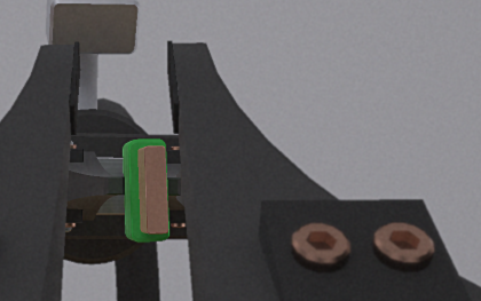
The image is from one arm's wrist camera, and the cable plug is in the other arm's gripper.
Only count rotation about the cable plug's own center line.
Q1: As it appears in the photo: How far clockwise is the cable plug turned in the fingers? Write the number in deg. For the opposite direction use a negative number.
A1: -2.2
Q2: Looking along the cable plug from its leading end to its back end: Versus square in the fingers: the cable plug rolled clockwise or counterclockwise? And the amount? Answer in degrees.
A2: counterclockwise, 2.2°
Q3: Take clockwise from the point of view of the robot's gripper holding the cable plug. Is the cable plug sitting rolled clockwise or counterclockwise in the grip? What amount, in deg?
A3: clockwise, 2.2°
